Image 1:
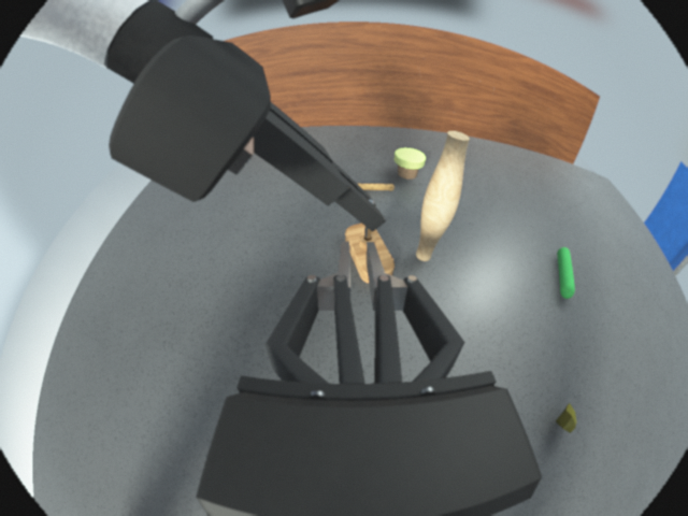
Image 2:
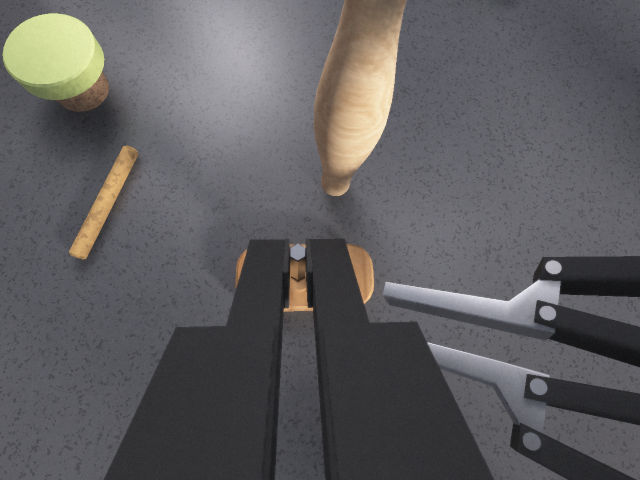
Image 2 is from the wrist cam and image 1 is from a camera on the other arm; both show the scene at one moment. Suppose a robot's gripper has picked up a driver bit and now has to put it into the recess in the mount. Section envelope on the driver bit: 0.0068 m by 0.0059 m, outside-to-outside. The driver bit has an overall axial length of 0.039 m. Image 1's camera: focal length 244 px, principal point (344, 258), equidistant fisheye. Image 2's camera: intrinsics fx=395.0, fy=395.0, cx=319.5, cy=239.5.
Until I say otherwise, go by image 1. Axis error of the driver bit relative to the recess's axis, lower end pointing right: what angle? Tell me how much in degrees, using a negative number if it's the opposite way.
0
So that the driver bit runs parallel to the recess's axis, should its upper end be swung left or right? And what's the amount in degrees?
0°
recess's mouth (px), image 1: (367, 237)
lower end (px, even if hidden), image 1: (367, 236)
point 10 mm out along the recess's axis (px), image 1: (368, 229)
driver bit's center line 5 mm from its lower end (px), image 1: (368, 232)
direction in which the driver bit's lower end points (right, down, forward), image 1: [0.02, 0.63, 0.78]
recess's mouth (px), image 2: (297, 273)
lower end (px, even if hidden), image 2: (297, 272)
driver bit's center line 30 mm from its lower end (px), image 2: (297, 257)
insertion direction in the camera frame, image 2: [-0.05, 0.26, 0.96]
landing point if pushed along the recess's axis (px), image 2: (297, 273)
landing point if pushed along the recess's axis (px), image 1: (367, 237)
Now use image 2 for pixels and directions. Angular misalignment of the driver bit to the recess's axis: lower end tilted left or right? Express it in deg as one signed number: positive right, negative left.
0
